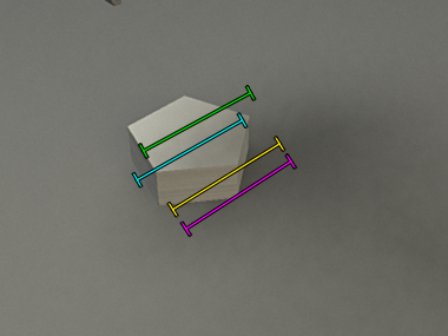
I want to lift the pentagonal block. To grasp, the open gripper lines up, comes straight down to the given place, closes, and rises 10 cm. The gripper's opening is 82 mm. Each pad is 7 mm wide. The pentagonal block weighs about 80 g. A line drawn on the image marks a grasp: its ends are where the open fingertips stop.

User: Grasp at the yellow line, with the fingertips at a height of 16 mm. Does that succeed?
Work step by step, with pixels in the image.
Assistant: Open fingertips: (172, 209) and (279, 143)
Way in: clear.
The fingers overlap it by 10 mm from their tips.
They meet a corner or a slope.
That's too steep for friction to hold.
Answer: No
